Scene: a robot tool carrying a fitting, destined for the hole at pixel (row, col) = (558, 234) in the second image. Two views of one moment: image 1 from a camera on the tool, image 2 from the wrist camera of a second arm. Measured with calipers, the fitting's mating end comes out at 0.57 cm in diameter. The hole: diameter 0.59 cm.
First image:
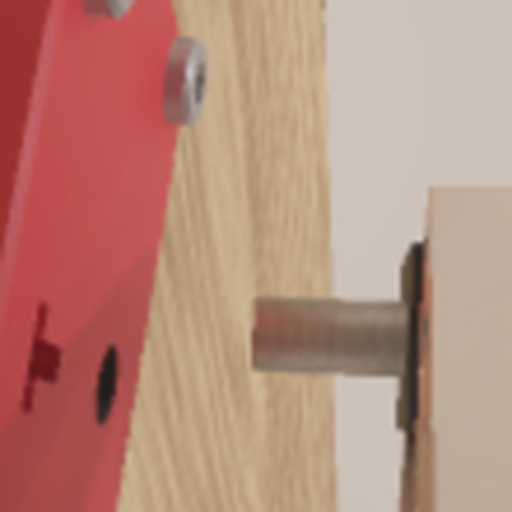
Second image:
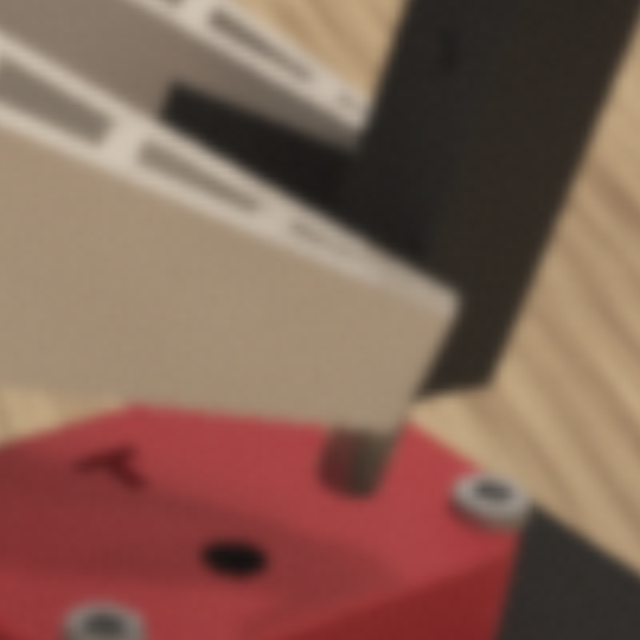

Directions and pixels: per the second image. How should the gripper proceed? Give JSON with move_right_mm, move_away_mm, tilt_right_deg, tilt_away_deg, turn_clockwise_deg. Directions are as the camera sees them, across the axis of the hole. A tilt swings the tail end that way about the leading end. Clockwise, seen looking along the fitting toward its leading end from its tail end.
{"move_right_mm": -8.0, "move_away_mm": 0.0, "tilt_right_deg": -9, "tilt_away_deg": 1, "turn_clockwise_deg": 0}
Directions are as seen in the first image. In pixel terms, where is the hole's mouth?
(107, 385)
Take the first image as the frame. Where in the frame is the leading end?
(253, 333)
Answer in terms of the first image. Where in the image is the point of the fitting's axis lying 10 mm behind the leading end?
(388, 339)
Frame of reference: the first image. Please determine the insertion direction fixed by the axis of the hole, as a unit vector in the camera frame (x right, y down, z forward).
[-0.97, -0.10, 0.21]
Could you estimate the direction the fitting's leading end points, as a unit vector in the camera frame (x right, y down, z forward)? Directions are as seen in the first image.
[-1.00, -0.04, 0.08]
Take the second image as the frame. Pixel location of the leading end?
(346, 480)
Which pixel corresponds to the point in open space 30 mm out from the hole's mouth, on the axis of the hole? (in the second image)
(285, 227)
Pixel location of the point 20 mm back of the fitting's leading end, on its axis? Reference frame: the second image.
(428, 261)
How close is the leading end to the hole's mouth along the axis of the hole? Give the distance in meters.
0.0090 m
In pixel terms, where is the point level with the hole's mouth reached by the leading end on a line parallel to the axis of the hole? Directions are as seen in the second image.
(329, 572)
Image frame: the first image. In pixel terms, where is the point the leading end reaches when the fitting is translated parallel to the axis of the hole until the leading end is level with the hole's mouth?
(136, 317)
